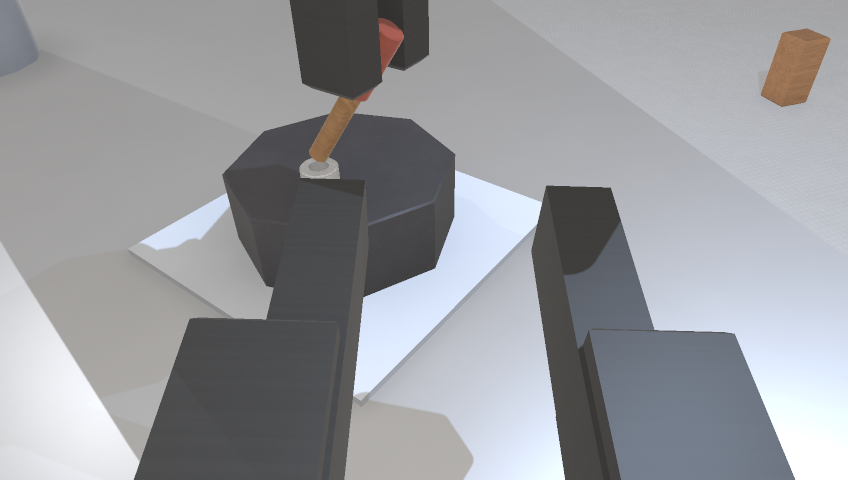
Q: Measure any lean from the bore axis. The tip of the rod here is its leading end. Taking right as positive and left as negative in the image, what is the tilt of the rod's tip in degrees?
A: -28°
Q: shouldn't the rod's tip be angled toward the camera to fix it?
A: yes
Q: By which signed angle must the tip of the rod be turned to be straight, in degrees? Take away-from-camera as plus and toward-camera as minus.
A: -15°
